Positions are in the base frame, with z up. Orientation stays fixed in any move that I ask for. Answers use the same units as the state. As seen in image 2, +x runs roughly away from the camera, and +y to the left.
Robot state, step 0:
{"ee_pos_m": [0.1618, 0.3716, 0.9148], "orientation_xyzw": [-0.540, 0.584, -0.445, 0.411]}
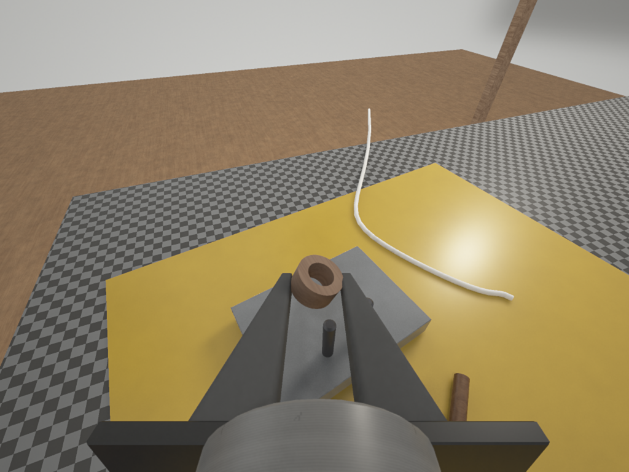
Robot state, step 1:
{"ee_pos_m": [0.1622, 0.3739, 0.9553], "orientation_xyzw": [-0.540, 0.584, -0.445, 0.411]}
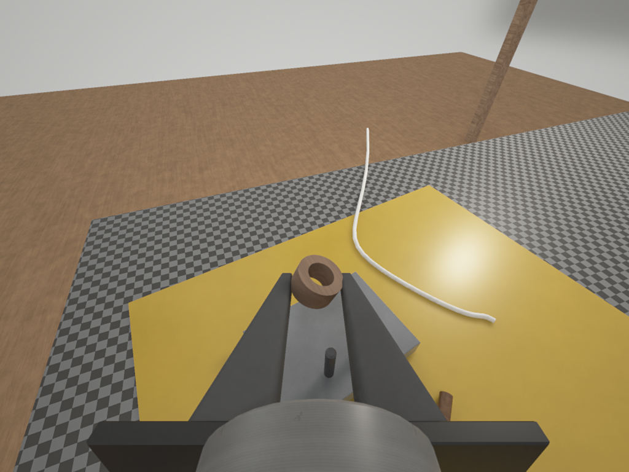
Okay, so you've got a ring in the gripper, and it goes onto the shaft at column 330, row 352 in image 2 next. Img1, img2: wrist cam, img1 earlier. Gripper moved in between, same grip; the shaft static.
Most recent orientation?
[-0.540, 0.584, -0.445, 0.411]
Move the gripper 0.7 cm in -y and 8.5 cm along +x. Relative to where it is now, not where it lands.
[0.0850, -0.0070, 0.0000]
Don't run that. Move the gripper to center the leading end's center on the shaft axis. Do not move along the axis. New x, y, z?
[0.1550, 0.3613, 0.9553]
